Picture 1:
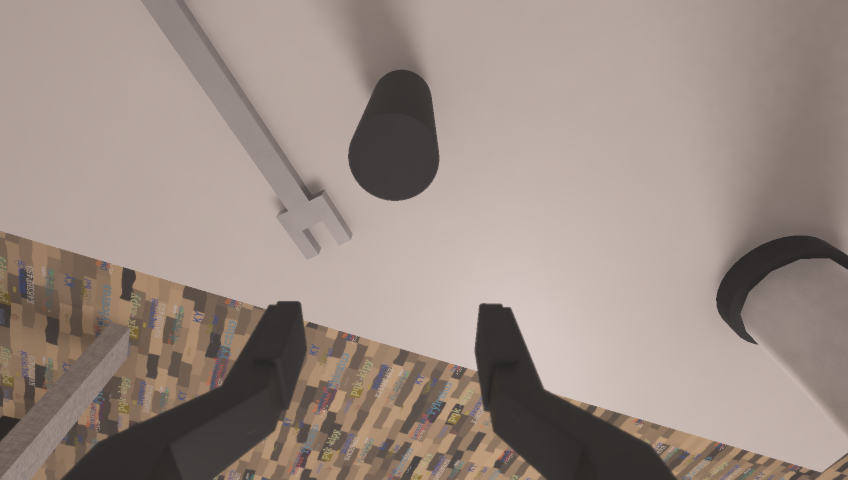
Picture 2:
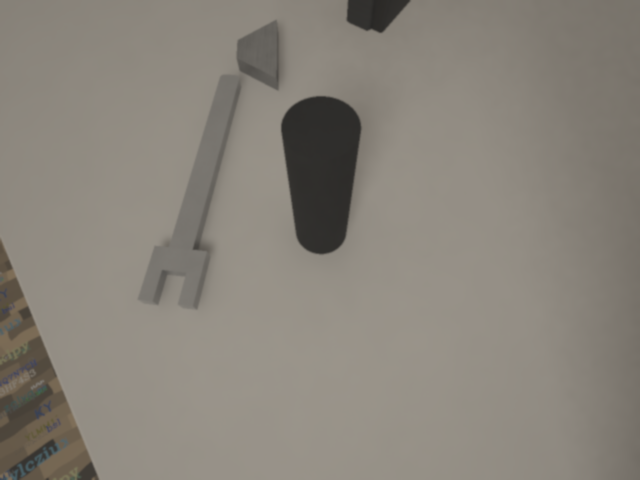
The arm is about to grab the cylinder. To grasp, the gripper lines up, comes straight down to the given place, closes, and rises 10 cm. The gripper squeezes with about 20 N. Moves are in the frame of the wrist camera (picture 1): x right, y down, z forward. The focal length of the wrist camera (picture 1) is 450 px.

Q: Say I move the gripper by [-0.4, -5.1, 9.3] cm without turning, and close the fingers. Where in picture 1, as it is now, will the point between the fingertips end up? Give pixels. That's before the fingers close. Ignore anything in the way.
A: [397, 182]

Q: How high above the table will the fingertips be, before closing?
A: 8.4 cm

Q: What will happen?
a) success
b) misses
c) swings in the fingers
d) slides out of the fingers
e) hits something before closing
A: d

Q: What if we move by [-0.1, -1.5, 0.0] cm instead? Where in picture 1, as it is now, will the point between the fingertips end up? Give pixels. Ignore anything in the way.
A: [387, 272]
